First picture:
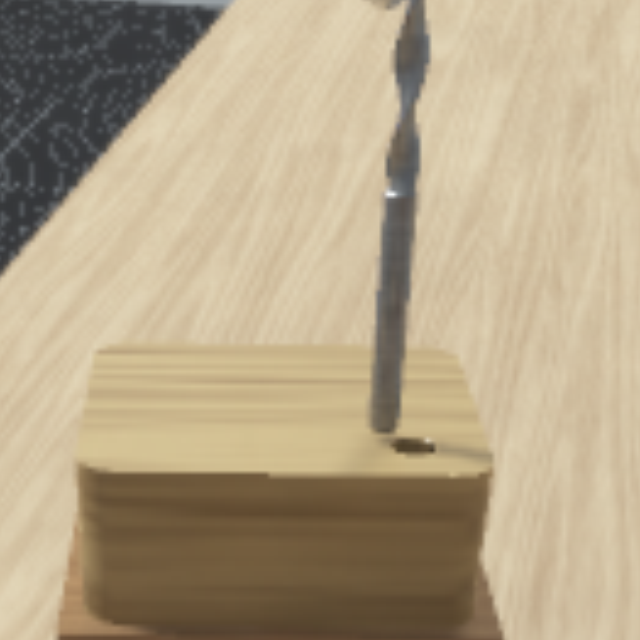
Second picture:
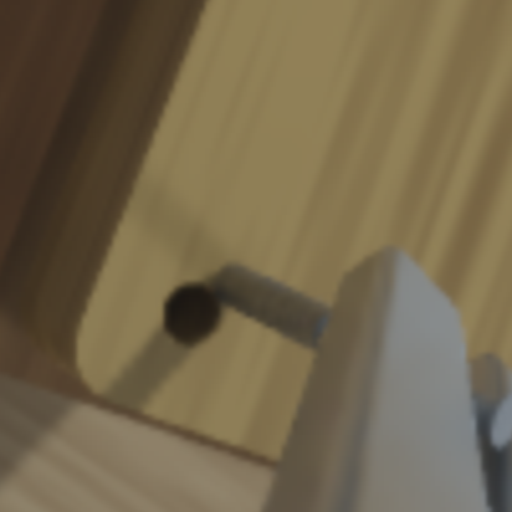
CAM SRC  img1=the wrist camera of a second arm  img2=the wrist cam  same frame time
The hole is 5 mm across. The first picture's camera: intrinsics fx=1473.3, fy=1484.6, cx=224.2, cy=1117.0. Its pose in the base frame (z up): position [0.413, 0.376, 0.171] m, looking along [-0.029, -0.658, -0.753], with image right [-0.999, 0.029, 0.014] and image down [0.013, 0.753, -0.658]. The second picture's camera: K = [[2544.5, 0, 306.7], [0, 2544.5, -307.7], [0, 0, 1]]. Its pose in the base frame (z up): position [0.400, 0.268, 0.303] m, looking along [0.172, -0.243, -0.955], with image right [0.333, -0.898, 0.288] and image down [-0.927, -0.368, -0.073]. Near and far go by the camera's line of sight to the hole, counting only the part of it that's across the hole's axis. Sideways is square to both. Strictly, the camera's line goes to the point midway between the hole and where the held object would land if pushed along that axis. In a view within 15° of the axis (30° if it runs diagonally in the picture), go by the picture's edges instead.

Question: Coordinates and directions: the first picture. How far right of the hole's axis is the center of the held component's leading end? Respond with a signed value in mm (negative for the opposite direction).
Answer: -4
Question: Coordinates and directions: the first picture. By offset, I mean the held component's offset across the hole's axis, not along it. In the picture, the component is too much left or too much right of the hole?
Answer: Too much left
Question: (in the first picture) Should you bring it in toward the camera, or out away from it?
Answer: In toward the camera
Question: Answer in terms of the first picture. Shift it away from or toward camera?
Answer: Toward
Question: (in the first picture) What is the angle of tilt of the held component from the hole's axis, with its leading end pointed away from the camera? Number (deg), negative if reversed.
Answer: 1
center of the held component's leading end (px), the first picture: [383, 428]
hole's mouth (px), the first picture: [413, 446]
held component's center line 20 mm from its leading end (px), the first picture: [398, 232]
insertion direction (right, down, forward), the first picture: [-0.01, 0.72, 0.70]
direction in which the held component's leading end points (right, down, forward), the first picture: [0.00, 0.71, 0.70]
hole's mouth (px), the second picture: [192, 313]
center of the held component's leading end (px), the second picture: [232, 283]
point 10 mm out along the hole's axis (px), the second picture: [232, 337]
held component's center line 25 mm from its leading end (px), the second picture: [342, 338]
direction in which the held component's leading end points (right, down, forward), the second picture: [-0.35, 0.05, 0.93]
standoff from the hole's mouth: 1 mm
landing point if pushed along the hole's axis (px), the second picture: [227, 281]
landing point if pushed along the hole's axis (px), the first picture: [382, 439]
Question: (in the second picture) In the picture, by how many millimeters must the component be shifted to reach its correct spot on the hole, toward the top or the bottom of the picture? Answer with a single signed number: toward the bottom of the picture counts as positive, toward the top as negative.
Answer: +4 mm
